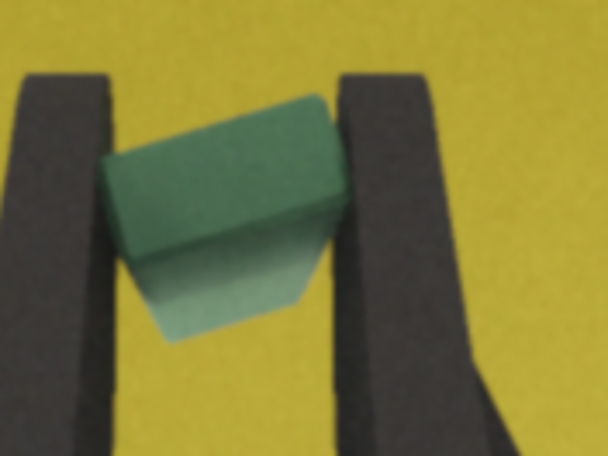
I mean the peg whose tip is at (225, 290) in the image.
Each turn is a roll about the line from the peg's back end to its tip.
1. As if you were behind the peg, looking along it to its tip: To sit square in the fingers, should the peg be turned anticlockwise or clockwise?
Clockwise
